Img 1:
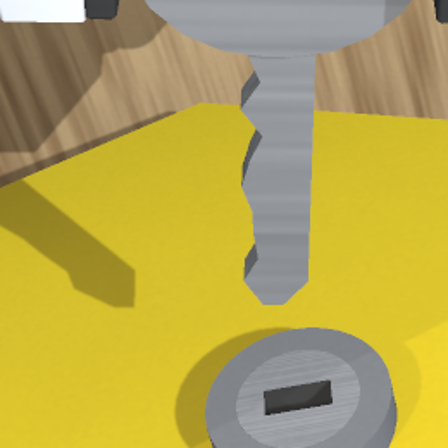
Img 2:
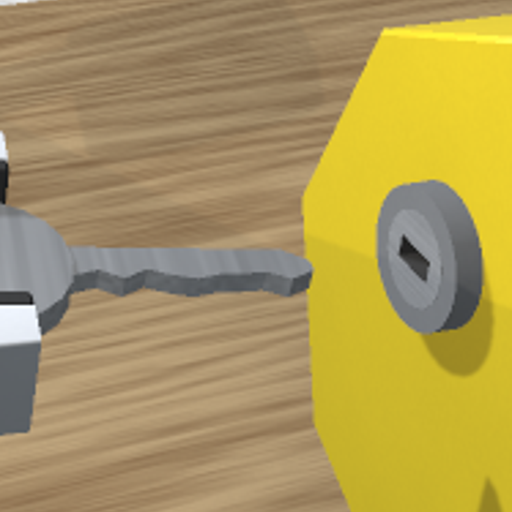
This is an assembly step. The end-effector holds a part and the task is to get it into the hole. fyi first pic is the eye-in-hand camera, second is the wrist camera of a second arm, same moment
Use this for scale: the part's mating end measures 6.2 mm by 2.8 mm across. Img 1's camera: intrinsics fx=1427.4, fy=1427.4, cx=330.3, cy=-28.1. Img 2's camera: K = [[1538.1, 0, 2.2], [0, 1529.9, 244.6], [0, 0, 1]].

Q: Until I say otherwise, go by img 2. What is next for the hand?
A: Swing the part's back end 9° toward the bottom of the picture and 7° to the near side, pivoting on its leading end. Twist it 3° counterclockwise, as seen from its back end. Then guide it straight in.
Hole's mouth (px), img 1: (297, 397)
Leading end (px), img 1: (273, 293)
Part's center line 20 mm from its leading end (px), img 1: (275, 126)
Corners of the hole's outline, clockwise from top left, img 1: (263, 391), (330, 379), (332, 404), (264, 416)
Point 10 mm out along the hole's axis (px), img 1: (279, 323)
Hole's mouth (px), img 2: (414, 258)
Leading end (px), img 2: (309, 274)
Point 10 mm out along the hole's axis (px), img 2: (339, 270)
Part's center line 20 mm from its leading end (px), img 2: (143, 272)
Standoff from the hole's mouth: 14 mm
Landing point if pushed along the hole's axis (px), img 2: (413, 258)
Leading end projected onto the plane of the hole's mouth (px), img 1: (299, 397)
